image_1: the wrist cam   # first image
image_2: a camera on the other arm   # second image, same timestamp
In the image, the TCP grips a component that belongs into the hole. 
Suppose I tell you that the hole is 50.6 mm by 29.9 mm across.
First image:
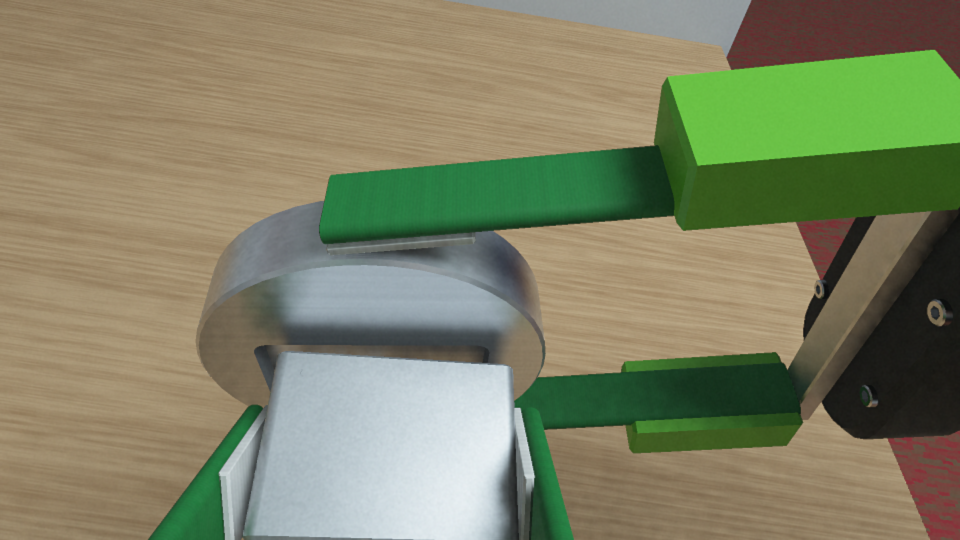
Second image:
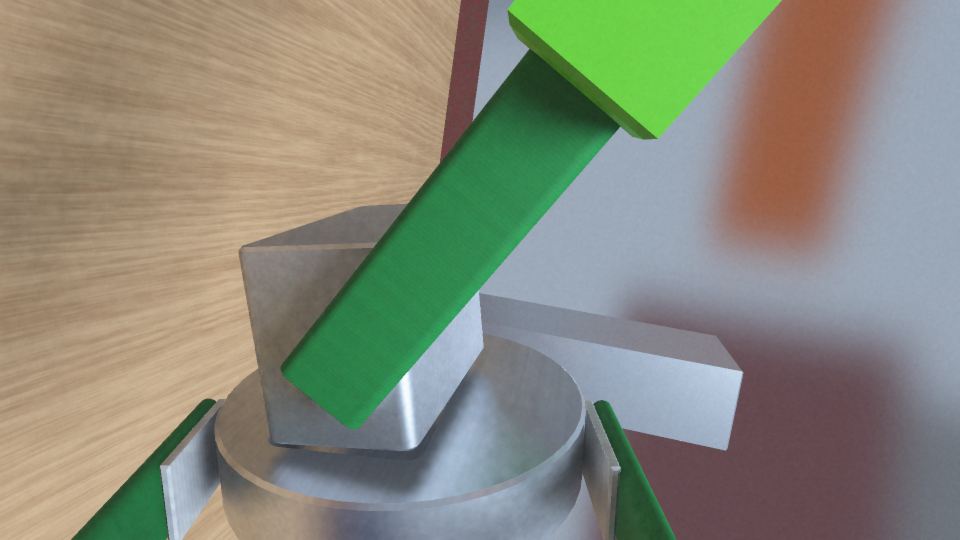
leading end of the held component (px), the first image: [395, 382]
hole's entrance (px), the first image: [376, 378]
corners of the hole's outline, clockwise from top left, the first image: [250, 345], [490, 345], [479, 406], [276, 407]
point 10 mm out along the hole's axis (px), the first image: [373, 419]
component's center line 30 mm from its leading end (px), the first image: [385, 524]
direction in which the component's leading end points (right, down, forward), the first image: [0.00, -0.84, 0.55]
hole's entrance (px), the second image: [384, 388]
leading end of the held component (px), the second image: [392, 388]
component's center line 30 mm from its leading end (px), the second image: [375, 247]
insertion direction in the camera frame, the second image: [0.00, 0.96, 0.27]
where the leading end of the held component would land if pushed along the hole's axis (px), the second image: [392, 400]
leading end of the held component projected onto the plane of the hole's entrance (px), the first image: [396, 371]

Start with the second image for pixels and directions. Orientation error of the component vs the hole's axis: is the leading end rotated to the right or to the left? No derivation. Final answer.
right

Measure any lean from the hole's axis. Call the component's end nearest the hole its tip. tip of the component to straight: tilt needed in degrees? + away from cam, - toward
+3.6°

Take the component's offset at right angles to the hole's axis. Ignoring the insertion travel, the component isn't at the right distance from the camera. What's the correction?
Move it farther from the camera.

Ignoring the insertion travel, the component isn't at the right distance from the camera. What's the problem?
It's too close to the camera.

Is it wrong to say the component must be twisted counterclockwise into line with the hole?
No

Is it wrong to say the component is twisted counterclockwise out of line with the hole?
Yes

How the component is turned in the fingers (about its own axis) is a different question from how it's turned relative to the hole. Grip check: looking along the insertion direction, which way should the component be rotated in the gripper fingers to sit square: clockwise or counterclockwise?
Counterclockwise

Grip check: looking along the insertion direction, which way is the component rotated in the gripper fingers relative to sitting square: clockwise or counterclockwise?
Clockwise

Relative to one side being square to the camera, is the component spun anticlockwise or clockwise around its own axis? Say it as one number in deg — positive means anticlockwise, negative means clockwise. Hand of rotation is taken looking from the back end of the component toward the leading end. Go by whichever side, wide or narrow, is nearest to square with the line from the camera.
-25.0
